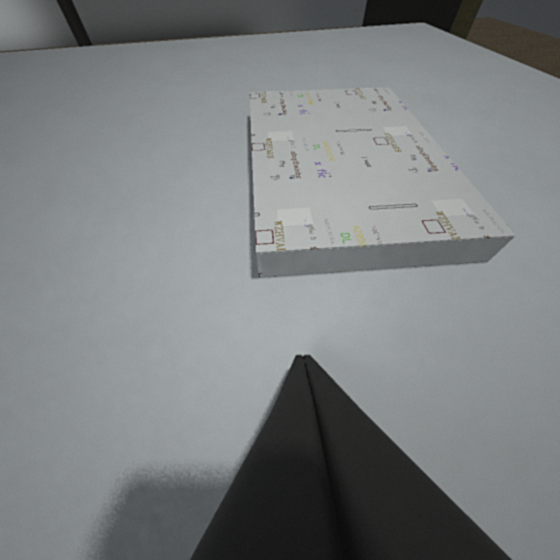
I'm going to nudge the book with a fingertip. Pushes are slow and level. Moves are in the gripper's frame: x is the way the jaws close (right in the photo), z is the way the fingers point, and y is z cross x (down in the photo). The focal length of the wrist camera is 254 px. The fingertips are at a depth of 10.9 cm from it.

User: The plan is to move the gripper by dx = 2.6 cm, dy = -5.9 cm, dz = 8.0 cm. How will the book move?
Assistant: It slides along with almost no turn.

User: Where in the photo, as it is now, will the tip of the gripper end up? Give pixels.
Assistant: (332, 209)

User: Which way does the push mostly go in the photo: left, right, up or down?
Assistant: up
